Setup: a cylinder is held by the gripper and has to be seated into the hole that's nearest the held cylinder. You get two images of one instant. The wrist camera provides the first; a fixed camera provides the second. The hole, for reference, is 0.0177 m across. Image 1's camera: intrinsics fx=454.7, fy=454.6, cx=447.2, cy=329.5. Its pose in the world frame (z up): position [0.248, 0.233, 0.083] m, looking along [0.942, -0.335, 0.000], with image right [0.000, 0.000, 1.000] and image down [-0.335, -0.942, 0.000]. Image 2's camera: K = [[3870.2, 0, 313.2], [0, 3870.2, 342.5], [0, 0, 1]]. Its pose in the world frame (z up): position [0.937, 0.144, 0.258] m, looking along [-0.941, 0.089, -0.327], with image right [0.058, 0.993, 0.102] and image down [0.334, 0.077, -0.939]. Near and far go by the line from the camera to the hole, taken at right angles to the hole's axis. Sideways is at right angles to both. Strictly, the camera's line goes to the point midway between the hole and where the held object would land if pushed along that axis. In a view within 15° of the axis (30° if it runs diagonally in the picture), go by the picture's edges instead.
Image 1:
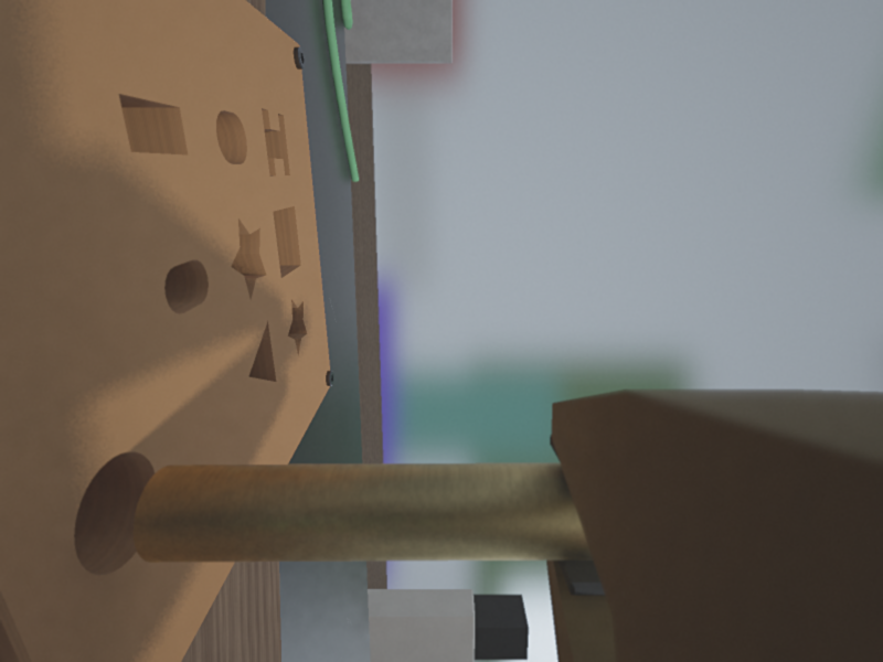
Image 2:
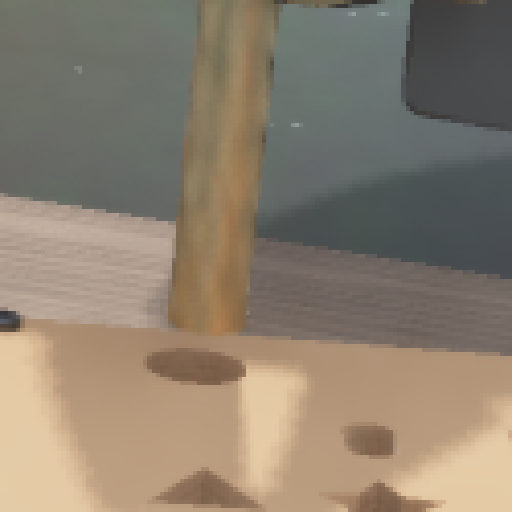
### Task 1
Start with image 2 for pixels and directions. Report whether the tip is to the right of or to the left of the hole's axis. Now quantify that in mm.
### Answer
1.0 mm right

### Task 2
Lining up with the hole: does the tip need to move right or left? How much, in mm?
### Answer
1.0 mm left

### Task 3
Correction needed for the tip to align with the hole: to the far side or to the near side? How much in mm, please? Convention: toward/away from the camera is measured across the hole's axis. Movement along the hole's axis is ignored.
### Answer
1.6 mm to the near side

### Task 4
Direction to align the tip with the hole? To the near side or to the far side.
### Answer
Near side

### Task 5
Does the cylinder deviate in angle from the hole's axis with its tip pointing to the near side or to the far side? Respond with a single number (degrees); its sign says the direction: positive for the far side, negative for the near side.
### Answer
0
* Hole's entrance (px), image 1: [121, 510]
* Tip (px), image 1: [164, 511]
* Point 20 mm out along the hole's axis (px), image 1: [249, 510]
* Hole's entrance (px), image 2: [196, 366]
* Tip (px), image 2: [206, 321]
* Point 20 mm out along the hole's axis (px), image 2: [206, 257]
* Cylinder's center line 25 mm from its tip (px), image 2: [220, 184]
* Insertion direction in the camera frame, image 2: [-0.10, 0.94, 0.33]
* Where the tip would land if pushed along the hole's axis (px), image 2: [201, 364]
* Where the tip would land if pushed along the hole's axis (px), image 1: [112, 511]

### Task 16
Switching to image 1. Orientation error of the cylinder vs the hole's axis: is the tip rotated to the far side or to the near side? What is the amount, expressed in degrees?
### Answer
0°
